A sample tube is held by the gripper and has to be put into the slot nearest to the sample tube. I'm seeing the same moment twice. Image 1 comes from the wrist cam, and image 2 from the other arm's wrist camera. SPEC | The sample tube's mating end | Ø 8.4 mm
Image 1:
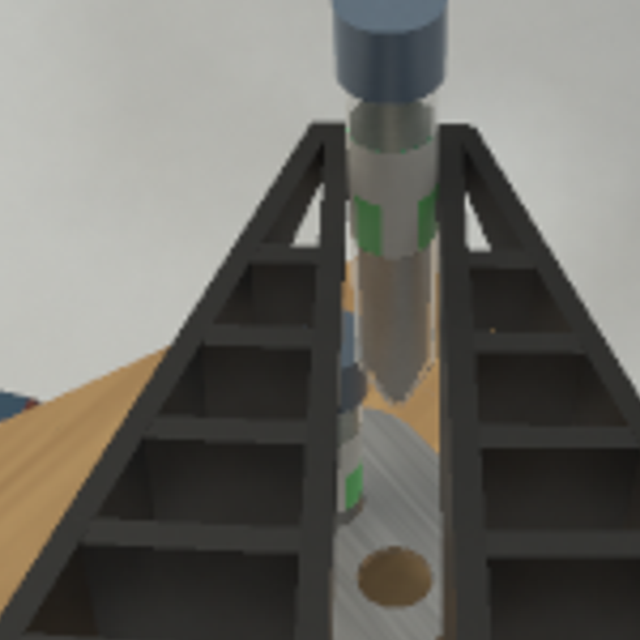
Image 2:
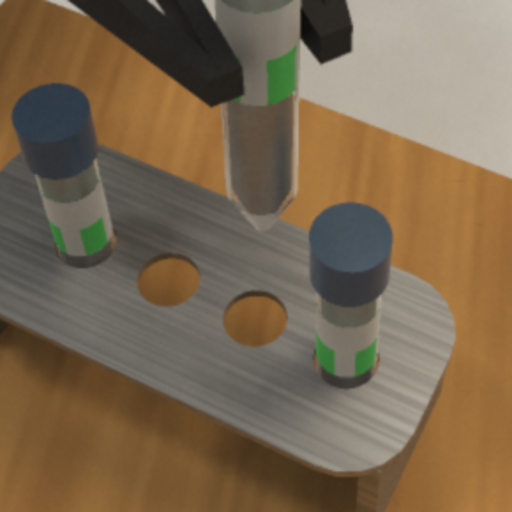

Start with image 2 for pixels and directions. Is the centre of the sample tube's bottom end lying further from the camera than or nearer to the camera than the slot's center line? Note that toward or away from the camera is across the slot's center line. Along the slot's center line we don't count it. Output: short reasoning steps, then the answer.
Image 2: leading end at [262, 224], slot at [255, 318]
Image 1: leading end at [396, 400], slot at [394, 577]
Let g be the gap along the axis, d the offset away from image 2's camera, and s the offset to the right in image 2
s ≈ 1.8 mm
In image 2 it looks 11.2 mm out along the axis: 0.5 g + 0.86 d - 0.01 s = 11.2
In image 1 it looks 19.3 mm out along the axis: 0.56 g - 0.77 d + 0.3 s = 19.3
Solving: g = 28.6 mm, d = -3.6 mm
Final answer: nearer

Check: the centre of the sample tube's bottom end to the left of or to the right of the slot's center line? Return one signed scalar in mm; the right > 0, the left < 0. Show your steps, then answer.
Leading end at [262, 224], slot at [255, 318]
Gap along the axis ≈ 28.4 mm
Pushed straight in, it lands at [270, 339]
Its miss has a component of 13.1 px to the right
Scale that way ≈ 7.09 px/mm
Offset = 13.1 / 7.09 = 1.8 mm
Final answer: +1.8

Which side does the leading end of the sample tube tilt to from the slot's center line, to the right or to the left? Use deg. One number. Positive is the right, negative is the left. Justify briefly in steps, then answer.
Leading end at [262, 224]
30 mm back along its center line: [258, 52]
If it were straight, that would be at [252, 57]
The difference has a component of 6.7 px to the right
At about 9.73 px/mm, that's 6.7 / 9.73 = 0.7 mm
Its tail end leans asin(0.7 / 30) = 1° that way, so its leading end points to the left
Final answer: -1

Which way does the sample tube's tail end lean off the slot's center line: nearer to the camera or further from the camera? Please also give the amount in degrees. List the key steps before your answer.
Leading end at [262, 224]
30 mm back along its center line: [258, 52]
If it were straight, that would be at [252, 57]
The difference has a component of 4.6 px further from the camera
At about 7.12 px/mm, that's 4.6 / 7.12 = 0.6 mm
Its tail end leans asin(0.6 / 30) = 1° that way, so its leading end points nearer to the camera
Final answer: 1° further

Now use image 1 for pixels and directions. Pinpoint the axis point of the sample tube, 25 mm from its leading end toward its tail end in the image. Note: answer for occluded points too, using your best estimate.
[393, 237]

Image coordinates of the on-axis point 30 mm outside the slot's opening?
[399, 420]

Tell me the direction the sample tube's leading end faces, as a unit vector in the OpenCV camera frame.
[0.02, 0.81, 0.59]

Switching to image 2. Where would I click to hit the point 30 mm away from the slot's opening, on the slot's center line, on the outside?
[245, 193]

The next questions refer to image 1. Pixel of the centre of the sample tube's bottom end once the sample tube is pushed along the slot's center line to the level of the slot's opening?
[392, 550]

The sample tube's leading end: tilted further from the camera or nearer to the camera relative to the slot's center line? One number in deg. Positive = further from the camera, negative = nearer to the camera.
+1
